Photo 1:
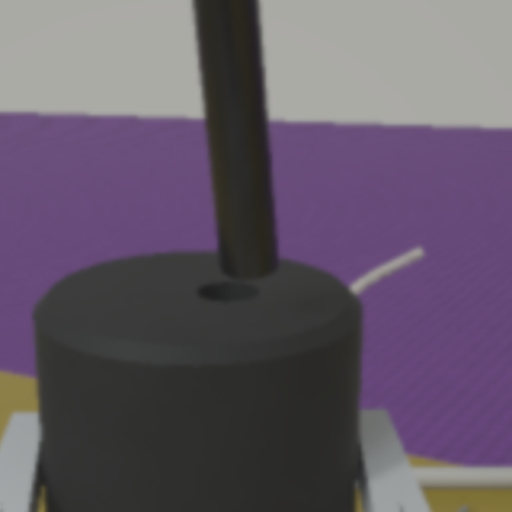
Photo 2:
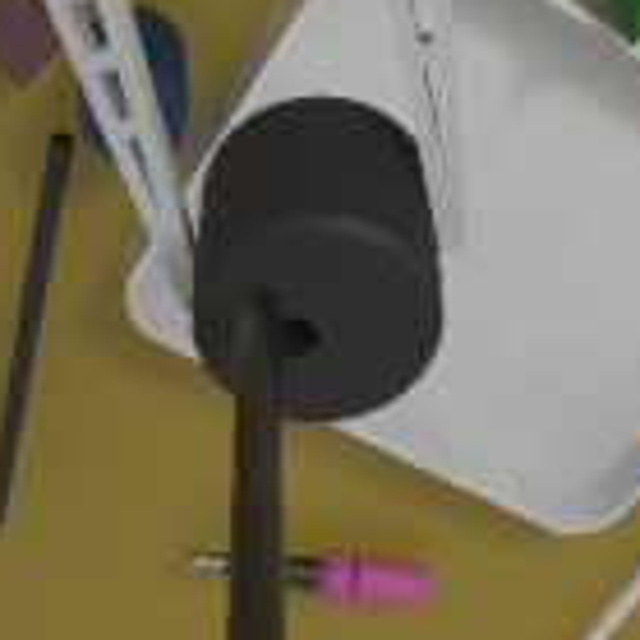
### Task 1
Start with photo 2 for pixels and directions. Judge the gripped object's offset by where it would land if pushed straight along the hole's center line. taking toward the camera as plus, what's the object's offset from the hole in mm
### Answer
+9.8 mm
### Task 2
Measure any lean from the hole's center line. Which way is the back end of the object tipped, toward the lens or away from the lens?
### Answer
Toward the lens
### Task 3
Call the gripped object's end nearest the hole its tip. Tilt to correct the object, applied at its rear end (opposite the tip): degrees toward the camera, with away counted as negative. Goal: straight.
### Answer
-14°
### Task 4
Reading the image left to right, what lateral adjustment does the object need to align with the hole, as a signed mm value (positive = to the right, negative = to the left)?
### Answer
+5.1 mm
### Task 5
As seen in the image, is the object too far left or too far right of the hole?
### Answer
Too far left
